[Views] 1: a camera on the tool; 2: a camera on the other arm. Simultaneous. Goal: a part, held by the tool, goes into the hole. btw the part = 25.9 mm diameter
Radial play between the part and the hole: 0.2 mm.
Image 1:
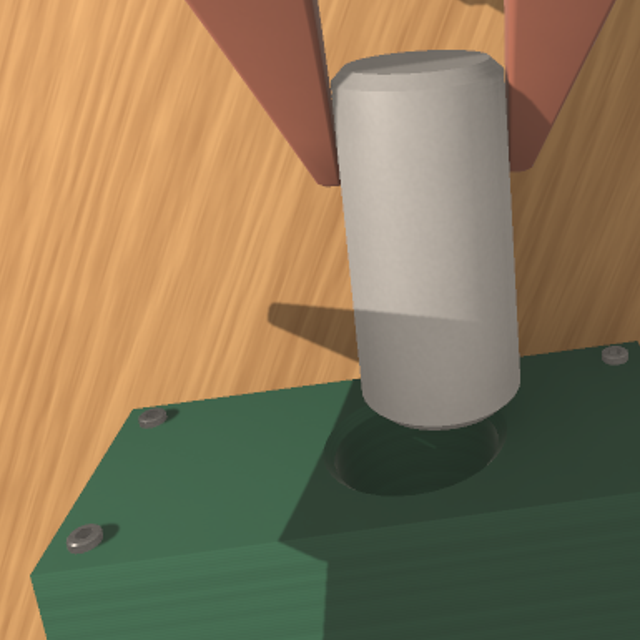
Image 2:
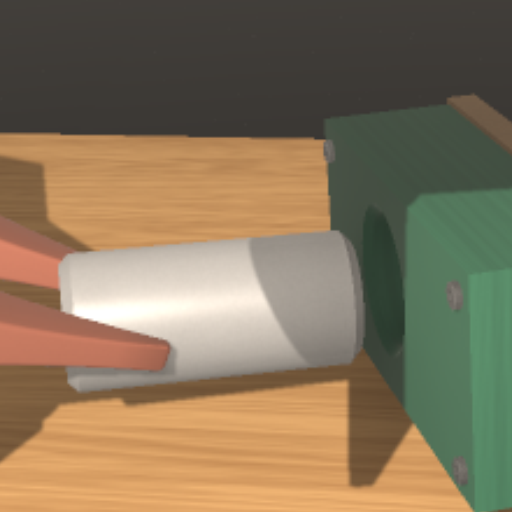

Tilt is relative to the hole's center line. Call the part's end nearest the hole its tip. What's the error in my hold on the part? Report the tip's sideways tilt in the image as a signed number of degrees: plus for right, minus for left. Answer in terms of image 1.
-3°

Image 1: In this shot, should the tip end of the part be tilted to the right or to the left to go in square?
It should be tilted to the right.

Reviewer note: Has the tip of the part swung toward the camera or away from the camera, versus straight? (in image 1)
The tip has swung 2° away from the camera.

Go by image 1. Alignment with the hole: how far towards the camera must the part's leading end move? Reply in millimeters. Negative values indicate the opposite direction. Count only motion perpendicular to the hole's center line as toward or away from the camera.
+4
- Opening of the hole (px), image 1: (415, 437)
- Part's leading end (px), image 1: (441, 391)
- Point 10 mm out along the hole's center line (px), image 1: (406, 380)
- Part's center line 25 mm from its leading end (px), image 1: (430, 248)
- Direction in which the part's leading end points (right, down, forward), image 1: [0.07, 0.97, 0.24]
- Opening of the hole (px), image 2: (382, 280)
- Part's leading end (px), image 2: (352, 295)
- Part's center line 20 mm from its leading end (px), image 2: (249, 305)
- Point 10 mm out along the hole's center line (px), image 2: (332, 288)
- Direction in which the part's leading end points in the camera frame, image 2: [0.97, -0.08, 0.24]
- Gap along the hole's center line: 5 mm
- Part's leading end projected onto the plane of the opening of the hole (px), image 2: (376, 292)
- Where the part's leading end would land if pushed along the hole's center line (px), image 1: (445, 418)
